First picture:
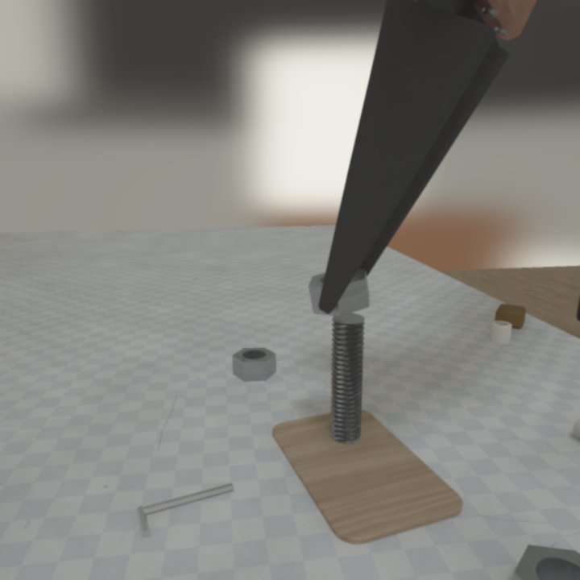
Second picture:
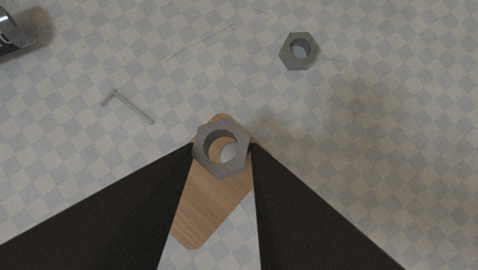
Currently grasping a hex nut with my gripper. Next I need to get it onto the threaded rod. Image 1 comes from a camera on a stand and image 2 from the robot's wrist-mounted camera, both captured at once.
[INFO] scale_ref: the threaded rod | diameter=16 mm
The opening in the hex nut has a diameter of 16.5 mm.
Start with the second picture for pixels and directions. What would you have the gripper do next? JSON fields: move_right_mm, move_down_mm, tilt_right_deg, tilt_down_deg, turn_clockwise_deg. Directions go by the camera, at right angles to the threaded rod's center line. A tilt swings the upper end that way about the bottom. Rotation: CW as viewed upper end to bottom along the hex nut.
{"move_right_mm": 5.3, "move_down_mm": 1.4, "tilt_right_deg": 8, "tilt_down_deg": 8, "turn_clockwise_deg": 0}

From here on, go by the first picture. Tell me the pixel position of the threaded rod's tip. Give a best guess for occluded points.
(348,317)

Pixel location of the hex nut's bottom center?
(342,304)

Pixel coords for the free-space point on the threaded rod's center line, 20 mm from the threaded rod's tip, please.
(349,276)

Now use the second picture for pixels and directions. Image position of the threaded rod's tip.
(234,156)

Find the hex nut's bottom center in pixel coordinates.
(224,152)

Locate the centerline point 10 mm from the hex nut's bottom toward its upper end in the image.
(221,147)

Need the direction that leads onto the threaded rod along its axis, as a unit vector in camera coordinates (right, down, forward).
[-0.05, 0.15, 0.99]

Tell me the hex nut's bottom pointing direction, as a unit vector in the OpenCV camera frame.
[0.09, 0.28, 0.96]

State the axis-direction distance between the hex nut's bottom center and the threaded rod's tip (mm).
7.4

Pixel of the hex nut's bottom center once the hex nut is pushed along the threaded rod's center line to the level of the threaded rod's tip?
(224,153)

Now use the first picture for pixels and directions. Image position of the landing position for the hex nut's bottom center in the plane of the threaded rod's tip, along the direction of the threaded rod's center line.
(341,319)
